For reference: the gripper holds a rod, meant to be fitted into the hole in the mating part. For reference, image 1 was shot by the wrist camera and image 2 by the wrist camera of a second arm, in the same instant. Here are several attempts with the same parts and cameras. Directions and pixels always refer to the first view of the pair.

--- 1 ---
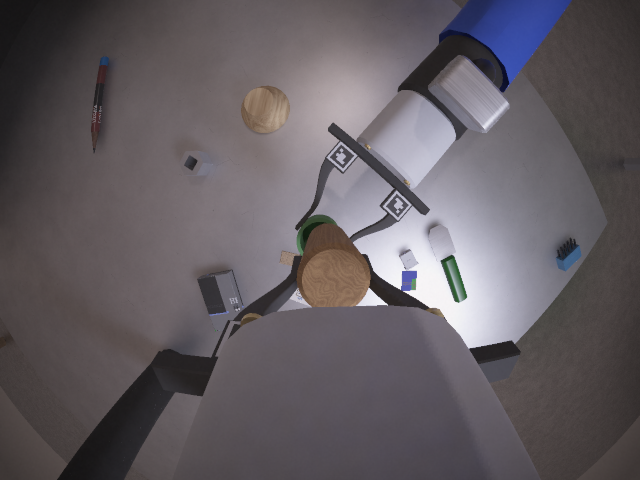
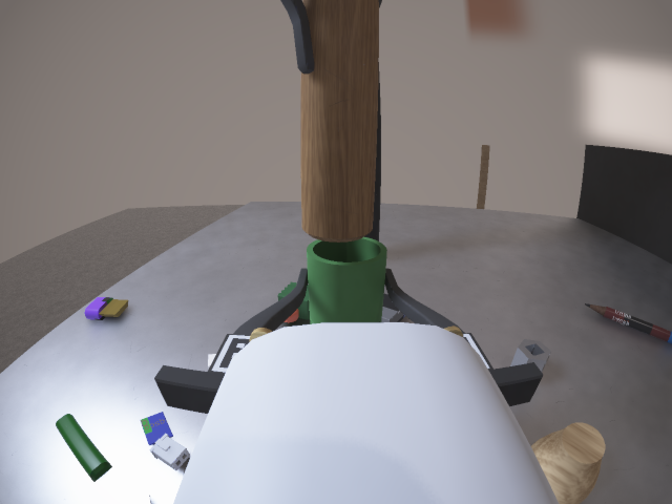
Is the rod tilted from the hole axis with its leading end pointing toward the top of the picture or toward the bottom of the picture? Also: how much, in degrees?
1° down
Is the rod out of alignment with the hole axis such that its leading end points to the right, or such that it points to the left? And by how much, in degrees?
0°
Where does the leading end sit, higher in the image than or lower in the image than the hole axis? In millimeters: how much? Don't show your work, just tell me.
0 mm
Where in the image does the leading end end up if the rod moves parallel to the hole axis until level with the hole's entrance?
(327, 241)

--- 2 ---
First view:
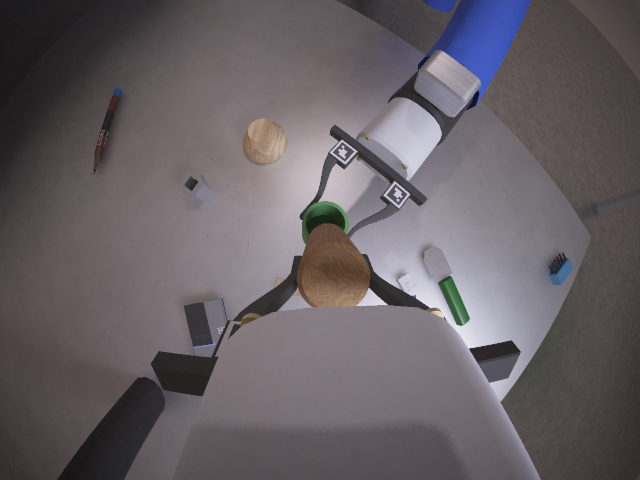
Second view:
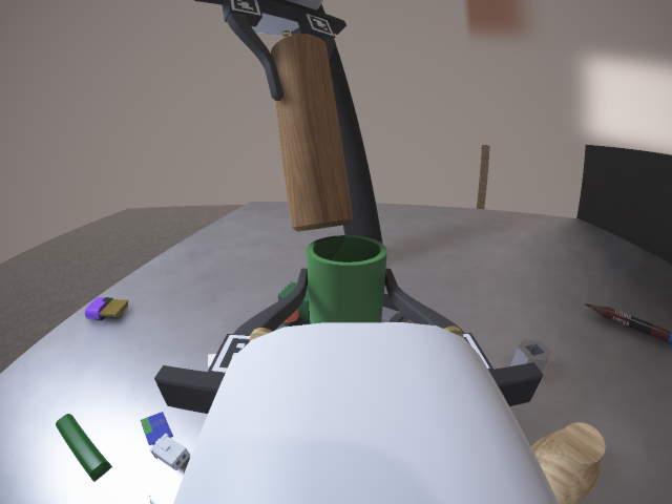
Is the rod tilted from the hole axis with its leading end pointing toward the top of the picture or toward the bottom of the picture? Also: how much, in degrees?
17° up
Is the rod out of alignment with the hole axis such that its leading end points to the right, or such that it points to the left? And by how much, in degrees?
4° right
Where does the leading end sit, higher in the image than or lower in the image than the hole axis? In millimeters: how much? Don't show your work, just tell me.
14 mm lower
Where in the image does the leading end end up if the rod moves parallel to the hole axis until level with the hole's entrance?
(327, 244)

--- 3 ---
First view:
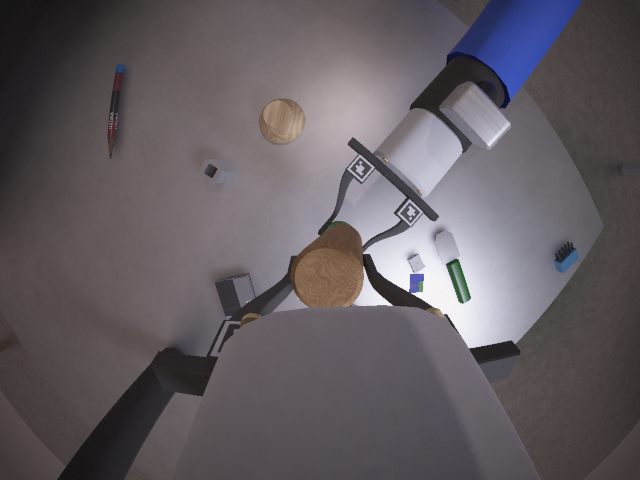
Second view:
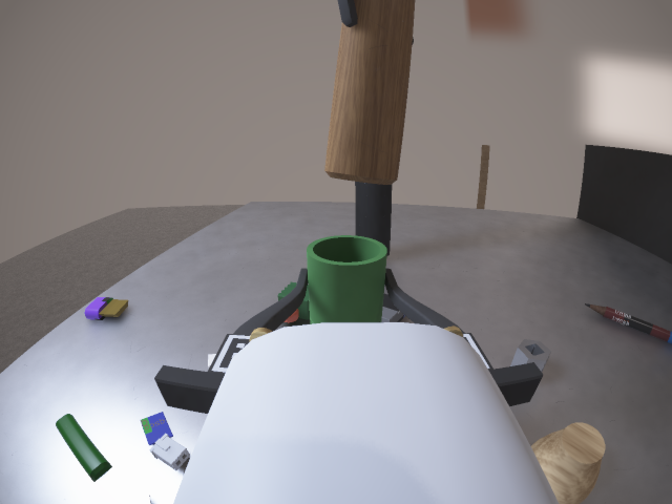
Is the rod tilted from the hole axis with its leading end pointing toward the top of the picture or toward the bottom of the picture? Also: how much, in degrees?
0°
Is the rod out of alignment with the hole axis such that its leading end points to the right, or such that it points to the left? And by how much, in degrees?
8° right
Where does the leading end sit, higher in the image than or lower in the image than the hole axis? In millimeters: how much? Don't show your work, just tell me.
5 mm higher
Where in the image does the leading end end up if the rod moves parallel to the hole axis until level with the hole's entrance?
(339, 238)

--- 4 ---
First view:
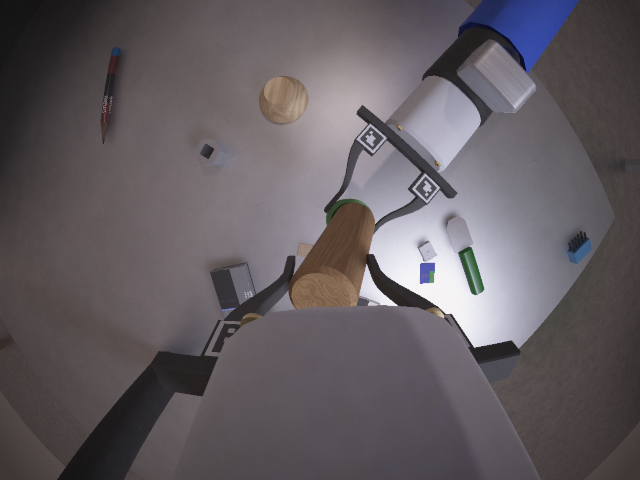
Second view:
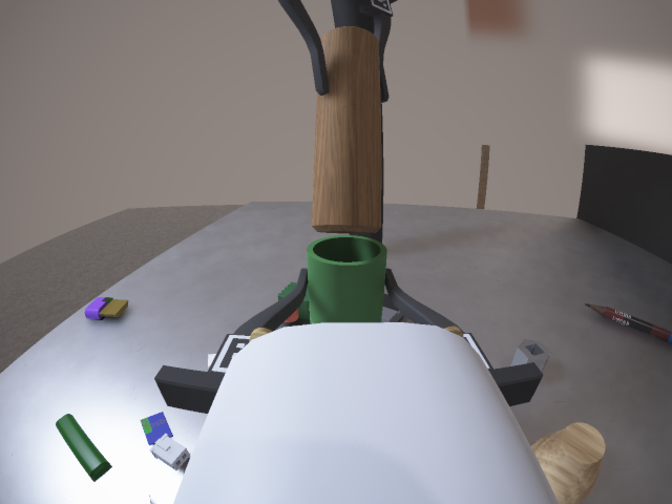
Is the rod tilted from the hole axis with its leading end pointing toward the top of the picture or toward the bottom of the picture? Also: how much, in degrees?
15° up
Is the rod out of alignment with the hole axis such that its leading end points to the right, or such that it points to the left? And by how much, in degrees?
14° right
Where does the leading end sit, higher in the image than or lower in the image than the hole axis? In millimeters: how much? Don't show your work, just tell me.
1 mm higher
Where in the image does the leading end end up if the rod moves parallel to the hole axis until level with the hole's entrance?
(353, 220)
